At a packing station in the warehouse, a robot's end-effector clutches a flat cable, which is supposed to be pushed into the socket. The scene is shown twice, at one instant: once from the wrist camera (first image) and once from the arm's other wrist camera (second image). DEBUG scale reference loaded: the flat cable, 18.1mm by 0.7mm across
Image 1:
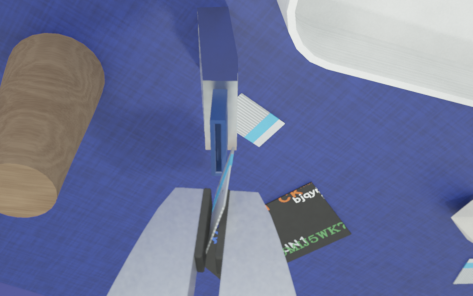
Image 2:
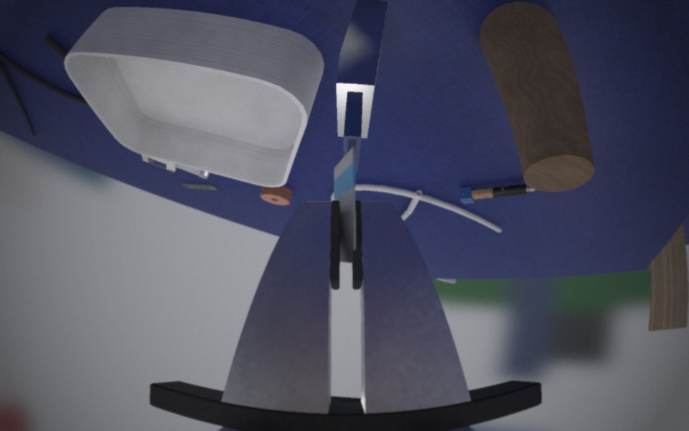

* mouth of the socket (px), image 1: (218, 149)
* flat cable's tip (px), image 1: (224, 170)
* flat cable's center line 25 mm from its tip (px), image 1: (215, 224)
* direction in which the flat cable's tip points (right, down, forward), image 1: [0.08, -0.52, 0.85]
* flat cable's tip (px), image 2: (343, 158)
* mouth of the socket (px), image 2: (351, 156)
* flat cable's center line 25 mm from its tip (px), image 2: (343, 251)
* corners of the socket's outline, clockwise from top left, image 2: (349, 139), (355, 139), (353, 170), (347, 170)
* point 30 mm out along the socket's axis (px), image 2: (345, 258)
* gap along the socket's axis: 3.7 mm
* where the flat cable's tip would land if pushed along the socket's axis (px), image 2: (344, 147)
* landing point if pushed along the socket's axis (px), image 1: (225, 162)

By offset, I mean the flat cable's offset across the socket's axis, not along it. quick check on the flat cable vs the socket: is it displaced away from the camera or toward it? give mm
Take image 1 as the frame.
away from the camera, 5.1 mm

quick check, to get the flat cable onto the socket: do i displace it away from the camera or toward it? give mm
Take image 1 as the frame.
toward the camera, 5.1 mm

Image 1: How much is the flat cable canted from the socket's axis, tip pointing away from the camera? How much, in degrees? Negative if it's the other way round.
9

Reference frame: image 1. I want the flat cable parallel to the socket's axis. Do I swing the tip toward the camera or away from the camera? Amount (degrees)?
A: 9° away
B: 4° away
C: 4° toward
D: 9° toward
D

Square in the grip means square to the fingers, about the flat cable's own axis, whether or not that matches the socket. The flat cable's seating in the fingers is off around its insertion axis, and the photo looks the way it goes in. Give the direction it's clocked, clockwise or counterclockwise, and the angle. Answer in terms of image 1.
clockwise, 16°

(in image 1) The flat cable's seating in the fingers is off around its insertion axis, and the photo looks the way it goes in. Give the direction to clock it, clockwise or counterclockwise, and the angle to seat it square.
counterclockwise, 16°

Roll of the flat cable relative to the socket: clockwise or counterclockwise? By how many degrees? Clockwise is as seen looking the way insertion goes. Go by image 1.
clockwise, 16°

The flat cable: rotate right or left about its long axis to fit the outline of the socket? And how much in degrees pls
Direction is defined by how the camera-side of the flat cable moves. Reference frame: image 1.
left, 16°

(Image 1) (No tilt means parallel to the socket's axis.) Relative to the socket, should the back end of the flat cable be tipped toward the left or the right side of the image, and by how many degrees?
Toward the right side, 4 degrees

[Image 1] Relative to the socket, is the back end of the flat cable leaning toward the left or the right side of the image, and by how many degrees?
Toward the left side, 4 degrees

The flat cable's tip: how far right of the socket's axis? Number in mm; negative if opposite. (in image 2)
-2.1

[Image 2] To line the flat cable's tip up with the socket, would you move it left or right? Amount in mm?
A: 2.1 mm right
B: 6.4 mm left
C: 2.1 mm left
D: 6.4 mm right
A
